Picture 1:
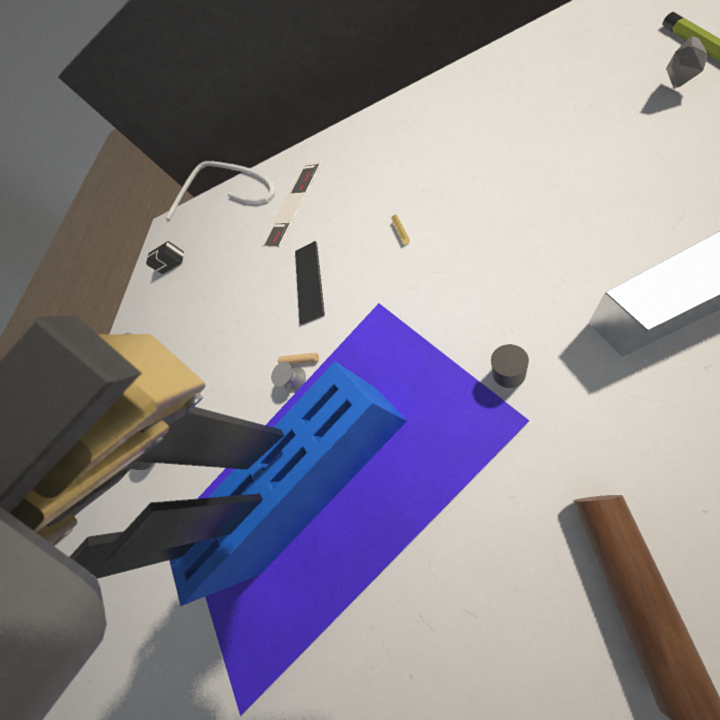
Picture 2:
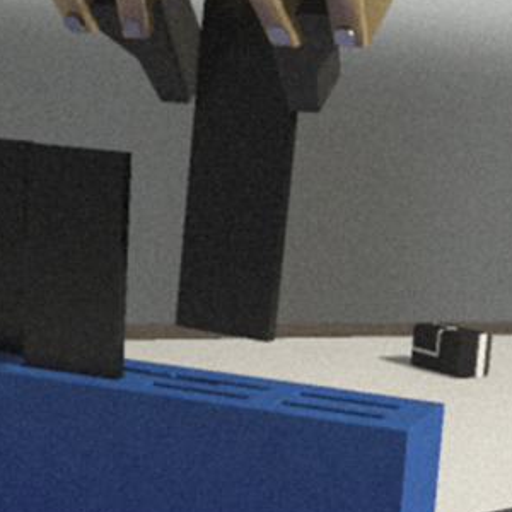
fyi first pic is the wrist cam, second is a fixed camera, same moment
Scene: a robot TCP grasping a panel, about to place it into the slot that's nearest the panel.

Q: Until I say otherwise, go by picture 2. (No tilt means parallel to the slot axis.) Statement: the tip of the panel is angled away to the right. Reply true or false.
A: false

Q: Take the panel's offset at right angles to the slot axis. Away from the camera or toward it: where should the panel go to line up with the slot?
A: Away from it
